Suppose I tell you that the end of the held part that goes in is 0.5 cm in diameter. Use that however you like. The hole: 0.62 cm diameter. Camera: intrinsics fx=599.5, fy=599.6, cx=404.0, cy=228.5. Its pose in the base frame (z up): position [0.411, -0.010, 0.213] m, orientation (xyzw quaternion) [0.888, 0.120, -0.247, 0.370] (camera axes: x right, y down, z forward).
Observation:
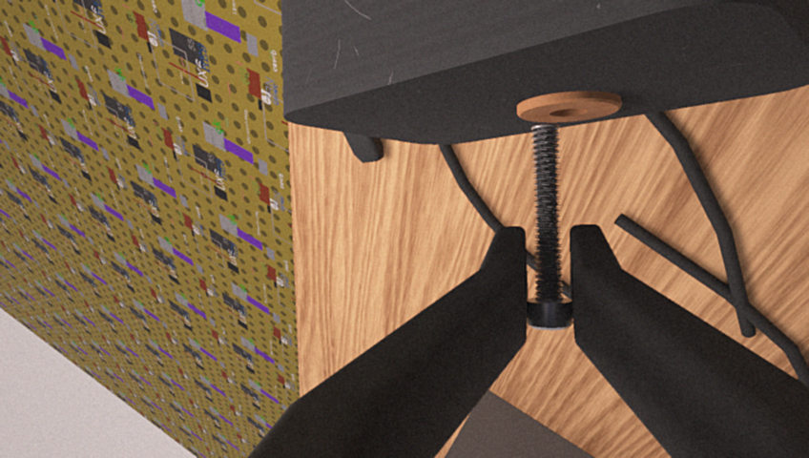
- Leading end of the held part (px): (545, 126)
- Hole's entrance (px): (568, 112)
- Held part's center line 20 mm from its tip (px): (547, 241)
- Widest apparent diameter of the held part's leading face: 28 px
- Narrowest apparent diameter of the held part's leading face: 3 px
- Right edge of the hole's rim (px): (587, 111)
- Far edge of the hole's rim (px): (568, 116)
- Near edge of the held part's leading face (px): (545, 124)
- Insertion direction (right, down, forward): [-0.02, -1.00, 0.02]
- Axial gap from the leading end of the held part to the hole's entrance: 2 mm
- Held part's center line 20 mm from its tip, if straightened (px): (548, 241)
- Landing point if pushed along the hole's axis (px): (545, 115)
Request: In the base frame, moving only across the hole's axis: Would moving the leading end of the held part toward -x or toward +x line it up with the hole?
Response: +x
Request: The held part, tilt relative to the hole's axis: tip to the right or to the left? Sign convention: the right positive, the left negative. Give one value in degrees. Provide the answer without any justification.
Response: 0
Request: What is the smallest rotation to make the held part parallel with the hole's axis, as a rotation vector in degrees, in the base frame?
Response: [-3, -1, 2]
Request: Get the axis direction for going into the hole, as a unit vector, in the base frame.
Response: [-0.42, 0.68, -0.60]
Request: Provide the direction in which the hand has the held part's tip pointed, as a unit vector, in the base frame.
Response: [-0.41, 0.72, -0.56]
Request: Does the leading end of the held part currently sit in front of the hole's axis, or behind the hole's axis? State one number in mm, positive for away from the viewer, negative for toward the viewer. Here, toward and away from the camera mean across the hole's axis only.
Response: 1
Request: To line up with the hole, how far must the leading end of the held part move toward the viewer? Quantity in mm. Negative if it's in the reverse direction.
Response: 1
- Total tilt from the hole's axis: 3°
